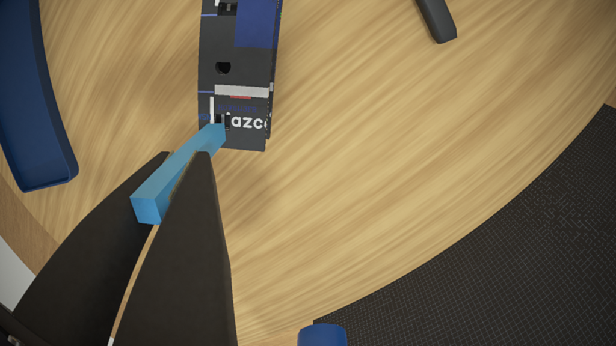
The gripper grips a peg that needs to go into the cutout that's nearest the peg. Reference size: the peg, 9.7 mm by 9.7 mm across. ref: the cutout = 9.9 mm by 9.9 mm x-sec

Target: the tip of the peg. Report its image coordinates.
(216, 131)
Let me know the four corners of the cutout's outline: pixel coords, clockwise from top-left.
(213, 113), (229, 114), (229, 130), (214, 129)
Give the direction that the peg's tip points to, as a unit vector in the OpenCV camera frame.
[0.00, -0.46, 0.89]
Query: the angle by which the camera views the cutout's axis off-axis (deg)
24.8°
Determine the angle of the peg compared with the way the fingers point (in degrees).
11.4°
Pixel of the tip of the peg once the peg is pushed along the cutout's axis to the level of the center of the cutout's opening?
(224, 124)
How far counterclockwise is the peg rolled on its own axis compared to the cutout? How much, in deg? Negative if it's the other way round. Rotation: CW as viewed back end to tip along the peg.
5.0
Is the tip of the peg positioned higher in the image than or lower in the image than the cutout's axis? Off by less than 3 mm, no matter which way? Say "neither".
neither
